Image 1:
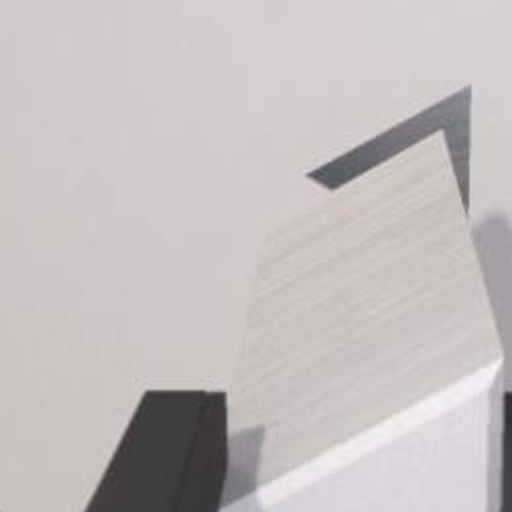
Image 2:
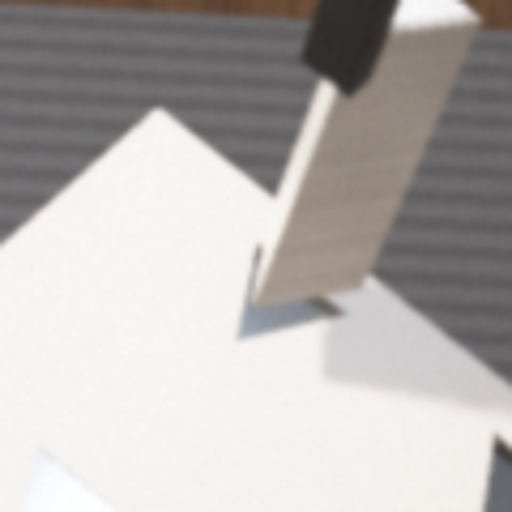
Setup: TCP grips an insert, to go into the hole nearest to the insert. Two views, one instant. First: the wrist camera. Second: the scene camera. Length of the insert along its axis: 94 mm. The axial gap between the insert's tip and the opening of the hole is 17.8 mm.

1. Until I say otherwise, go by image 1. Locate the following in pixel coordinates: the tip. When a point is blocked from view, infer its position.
(382, 226)
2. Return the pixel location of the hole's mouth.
(413, 179)
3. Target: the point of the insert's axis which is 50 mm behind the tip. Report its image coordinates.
(389, 344)
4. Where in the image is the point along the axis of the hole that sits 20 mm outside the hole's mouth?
(395, 208)
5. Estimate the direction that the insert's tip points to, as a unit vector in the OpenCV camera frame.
[0.00, -0.27, 0.96]
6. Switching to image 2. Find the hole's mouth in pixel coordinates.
(279, 298)
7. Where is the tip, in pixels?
(293, 273)
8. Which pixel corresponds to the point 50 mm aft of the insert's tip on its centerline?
(349, 135)
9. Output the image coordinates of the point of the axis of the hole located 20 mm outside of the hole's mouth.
(290, 254)
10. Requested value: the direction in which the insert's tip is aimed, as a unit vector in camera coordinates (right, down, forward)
[-0.13, 0.62, 0.77]
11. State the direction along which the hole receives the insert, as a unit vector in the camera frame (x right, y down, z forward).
[-0.01, 0.55, 0.84]
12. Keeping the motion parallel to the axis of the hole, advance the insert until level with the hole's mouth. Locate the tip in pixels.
(283, 312)
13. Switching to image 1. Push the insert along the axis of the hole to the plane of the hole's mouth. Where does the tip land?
(399, 198)
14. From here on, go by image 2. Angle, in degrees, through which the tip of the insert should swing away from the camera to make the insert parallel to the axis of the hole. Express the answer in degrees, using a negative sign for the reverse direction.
7.1
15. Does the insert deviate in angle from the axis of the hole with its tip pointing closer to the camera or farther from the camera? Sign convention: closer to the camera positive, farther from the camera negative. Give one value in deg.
7.1
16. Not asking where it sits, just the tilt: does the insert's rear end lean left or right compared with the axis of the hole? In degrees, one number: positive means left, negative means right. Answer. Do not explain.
-5.1
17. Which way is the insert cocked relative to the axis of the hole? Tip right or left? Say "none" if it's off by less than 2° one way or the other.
Left
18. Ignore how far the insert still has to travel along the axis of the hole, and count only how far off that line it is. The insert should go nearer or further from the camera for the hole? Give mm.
Further, 3.2 mm.
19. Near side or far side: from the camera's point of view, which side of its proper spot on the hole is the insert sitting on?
Near side
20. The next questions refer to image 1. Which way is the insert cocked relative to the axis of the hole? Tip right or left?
Left
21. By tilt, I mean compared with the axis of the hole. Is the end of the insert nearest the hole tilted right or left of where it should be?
left
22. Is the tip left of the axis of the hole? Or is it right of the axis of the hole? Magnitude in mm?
Left, 2.1 mm
